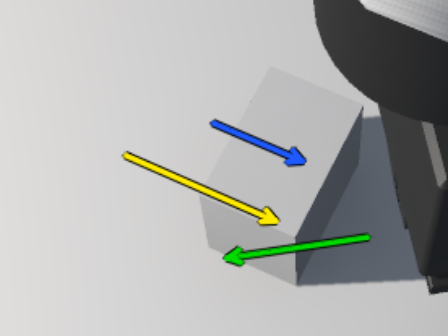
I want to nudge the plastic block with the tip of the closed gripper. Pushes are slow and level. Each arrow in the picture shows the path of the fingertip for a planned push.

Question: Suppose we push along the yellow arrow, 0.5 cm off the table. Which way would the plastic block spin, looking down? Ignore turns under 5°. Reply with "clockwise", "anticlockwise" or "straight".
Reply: anticlockwise
